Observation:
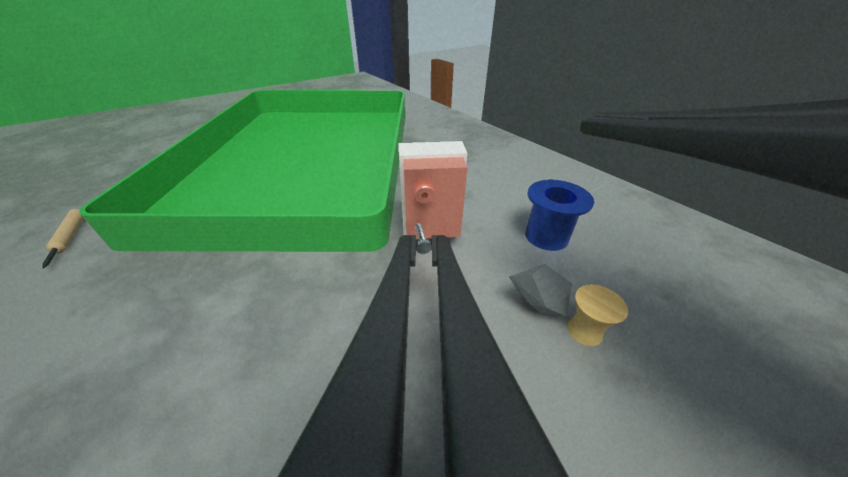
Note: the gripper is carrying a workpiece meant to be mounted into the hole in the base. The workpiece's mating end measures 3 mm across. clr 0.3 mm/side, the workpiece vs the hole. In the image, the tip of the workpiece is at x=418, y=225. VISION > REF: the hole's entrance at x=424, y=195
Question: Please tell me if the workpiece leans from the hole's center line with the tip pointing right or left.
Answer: left
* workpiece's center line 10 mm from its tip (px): x=421, y=239
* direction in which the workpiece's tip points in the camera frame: [-0.17, -0.64, 0.75]
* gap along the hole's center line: 25 mm
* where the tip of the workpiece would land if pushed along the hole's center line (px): x=415, y=196
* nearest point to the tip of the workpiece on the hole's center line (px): x=429, y=224
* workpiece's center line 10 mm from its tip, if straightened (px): x=419, y=239
